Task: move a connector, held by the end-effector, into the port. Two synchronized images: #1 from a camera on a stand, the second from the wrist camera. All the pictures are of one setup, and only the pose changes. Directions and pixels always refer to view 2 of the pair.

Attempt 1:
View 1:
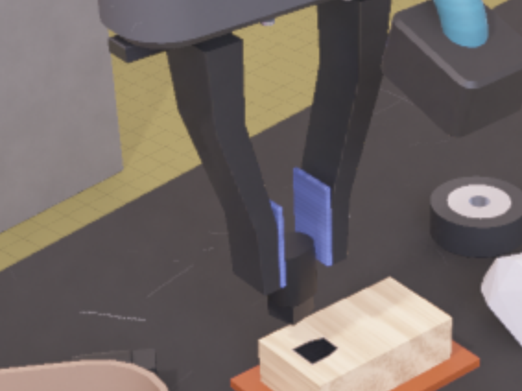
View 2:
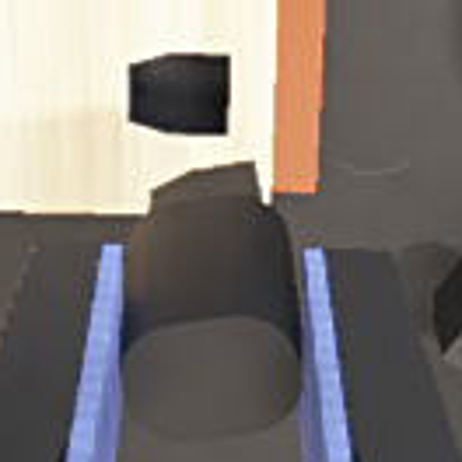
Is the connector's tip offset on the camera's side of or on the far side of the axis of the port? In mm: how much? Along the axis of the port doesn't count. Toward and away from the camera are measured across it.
far side, 8 mm

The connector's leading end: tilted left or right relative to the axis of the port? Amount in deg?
left, 1°

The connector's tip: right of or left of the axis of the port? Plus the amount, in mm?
right, 5 mm

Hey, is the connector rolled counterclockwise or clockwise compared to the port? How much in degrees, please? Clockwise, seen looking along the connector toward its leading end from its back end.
counterclockwise, 12°

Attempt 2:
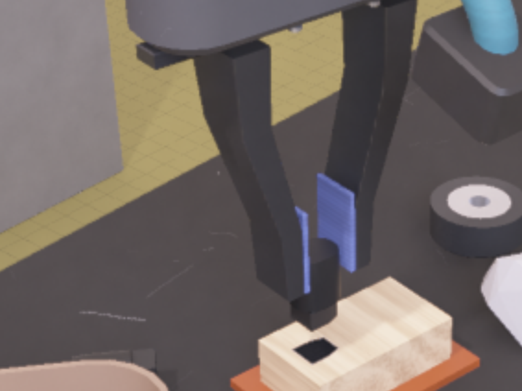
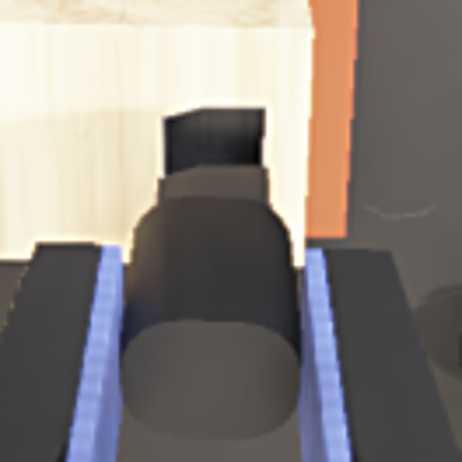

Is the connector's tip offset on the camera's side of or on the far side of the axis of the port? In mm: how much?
0 mm

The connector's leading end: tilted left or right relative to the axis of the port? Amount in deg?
0°

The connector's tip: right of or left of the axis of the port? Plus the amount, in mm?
0 mm

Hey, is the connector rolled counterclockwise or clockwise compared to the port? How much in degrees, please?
0°

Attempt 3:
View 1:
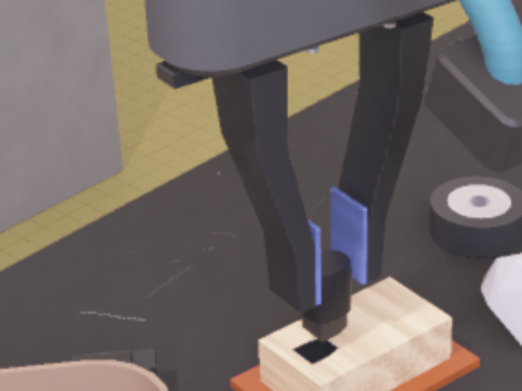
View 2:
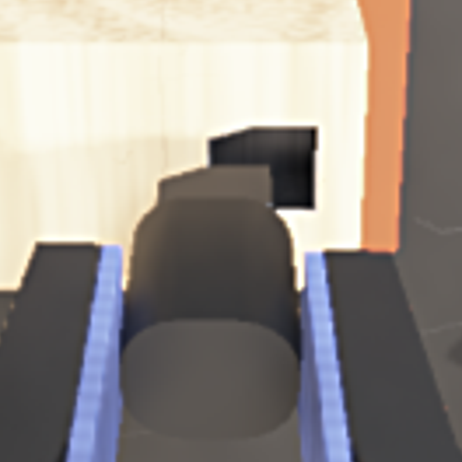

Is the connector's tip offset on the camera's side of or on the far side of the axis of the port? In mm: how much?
far side, 2 mm

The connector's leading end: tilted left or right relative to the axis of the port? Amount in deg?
0°

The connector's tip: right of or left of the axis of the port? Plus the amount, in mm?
left, 7 mm

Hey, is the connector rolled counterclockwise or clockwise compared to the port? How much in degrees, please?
0°

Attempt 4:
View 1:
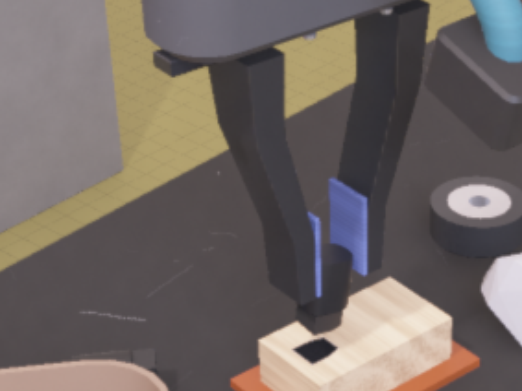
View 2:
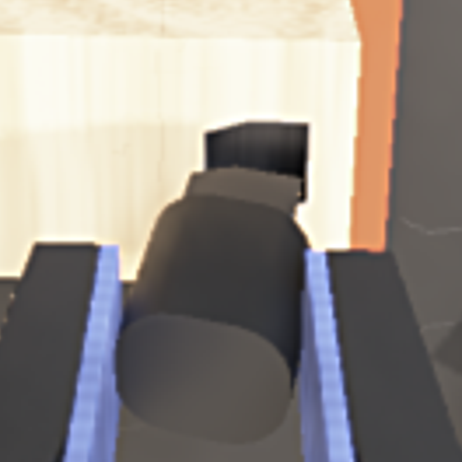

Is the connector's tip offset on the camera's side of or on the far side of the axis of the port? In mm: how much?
0 mm

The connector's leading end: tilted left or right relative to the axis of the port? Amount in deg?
right, 9°

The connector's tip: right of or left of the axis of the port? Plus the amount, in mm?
left, 2 mm

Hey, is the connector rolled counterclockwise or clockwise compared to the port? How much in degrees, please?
clockwise, 5°

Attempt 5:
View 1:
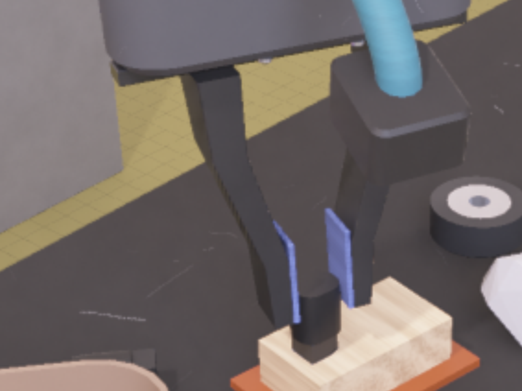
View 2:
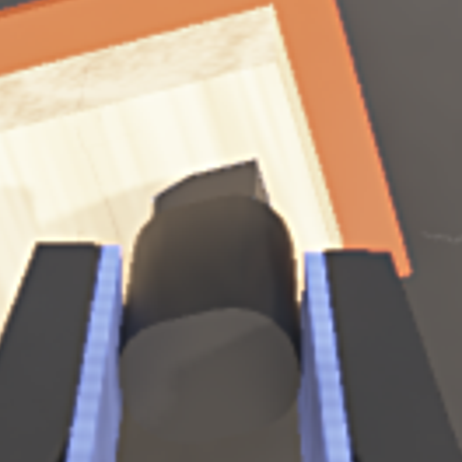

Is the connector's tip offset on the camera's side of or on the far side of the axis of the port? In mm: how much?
0 mm

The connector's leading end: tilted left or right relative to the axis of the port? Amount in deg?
0°

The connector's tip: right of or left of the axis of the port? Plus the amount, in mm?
0 mm

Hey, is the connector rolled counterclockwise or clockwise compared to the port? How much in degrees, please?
0°

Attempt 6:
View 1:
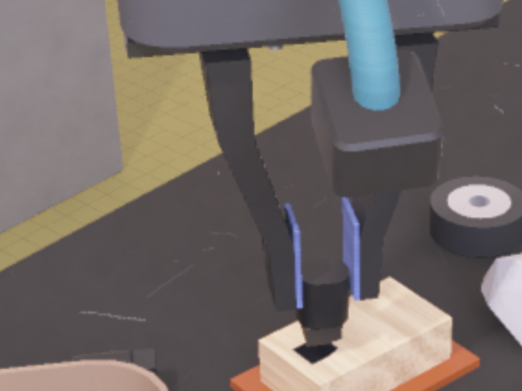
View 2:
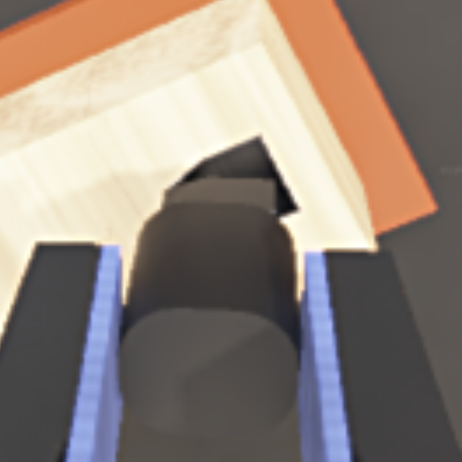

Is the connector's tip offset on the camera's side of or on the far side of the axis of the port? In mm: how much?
camera's side, 1 mm

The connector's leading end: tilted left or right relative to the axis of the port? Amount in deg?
right, 2°

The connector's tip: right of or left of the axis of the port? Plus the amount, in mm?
left, 2 mm

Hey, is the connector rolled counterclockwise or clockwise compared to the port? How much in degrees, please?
clockwise, 27°
